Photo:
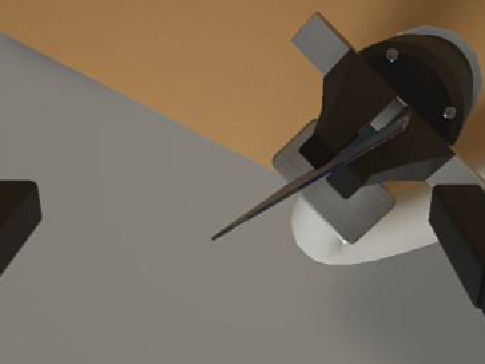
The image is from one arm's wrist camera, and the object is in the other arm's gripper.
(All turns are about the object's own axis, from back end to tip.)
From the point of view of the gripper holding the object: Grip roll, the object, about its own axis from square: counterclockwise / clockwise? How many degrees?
Counterclockwise, 13 degrees
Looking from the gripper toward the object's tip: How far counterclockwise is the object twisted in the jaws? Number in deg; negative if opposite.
13
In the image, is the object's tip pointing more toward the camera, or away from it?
Toward
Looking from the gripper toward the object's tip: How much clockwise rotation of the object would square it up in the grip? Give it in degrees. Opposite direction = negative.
13
